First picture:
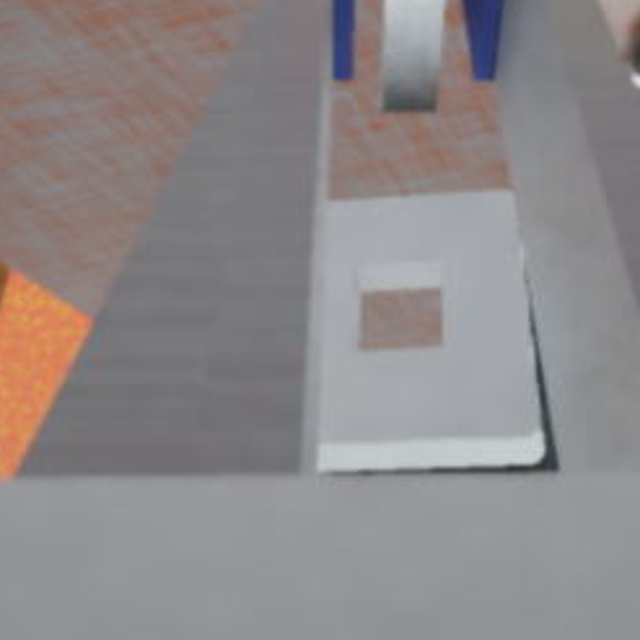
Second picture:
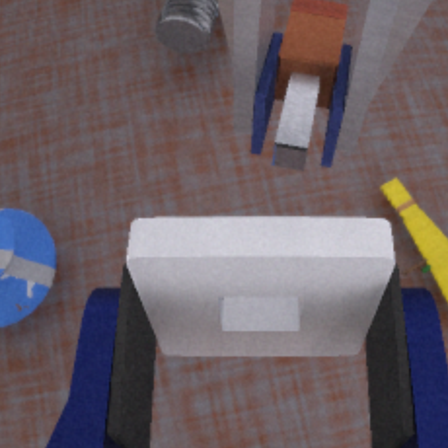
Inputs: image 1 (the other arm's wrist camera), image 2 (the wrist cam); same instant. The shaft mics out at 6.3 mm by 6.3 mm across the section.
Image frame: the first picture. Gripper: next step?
Swing the grasped square ring's tail end 10° left and 6° toward the camera, pivoting on its leading end. Roll it 3° clockwise, as seen from its tail end. Shift the grasped square ring 5 mm away from the camera. Then guide it straight on.
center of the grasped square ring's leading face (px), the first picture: (396, 304)
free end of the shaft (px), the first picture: (407, 97)
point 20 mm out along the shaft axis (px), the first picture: (401, 216)
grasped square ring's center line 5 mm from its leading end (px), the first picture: (401, 325)
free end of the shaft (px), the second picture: (289, 158)
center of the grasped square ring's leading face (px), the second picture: (260, 278)
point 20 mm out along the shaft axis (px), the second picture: (272, 240)
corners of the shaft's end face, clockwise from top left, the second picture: (276, 146), (304, 151), (301, 170), (274, 166)
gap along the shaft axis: 31 mm
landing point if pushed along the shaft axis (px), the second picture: (289, 141)
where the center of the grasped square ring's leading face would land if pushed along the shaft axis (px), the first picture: (406, 124)
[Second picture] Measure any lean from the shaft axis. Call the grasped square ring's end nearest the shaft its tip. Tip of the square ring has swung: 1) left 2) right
1
